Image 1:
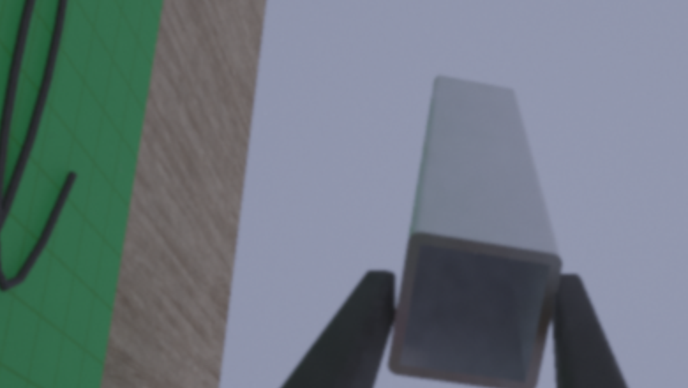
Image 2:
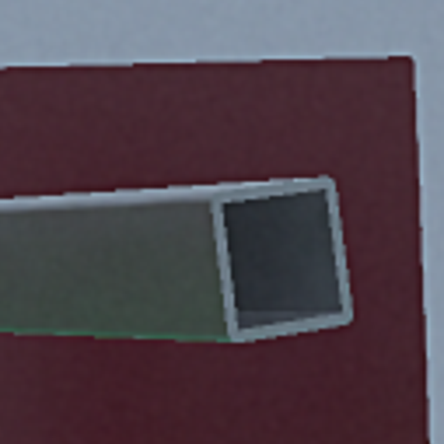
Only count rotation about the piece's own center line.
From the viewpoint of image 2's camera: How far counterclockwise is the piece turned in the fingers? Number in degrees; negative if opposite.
10
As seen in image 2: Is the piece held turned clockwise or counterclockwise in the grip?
counterclockwise
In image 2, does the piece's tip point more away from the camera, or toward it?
toward
